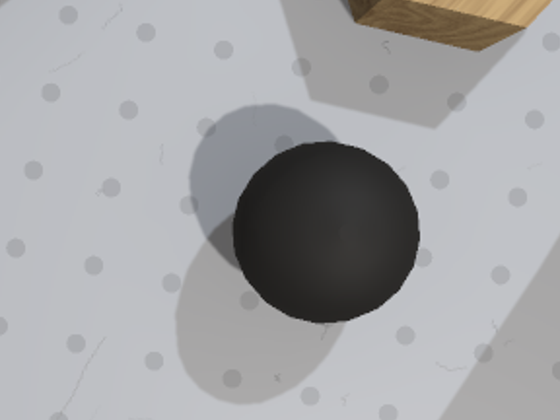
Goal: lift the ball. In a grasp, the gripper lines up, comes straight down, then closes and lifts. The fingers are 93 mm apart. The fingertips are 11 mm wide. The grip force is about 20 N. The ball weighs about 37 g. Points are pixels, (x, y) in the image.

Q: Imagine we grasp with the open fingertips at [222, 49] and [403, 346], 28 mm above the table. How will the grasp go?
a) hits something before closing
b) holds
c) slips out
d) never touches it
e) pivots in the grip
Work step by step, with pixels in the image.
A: Way in: clear.
The fingers overlap it by 21 mm from their tips.
Width at the pads: 47 mm
Once gripped, the pads press on it about 10° from head-on.
Weight: about 37 g
Center of mass: [323, 232], 2 mm horizontally from the middle of where it's gripped
The pads can hold that.
Answer: b
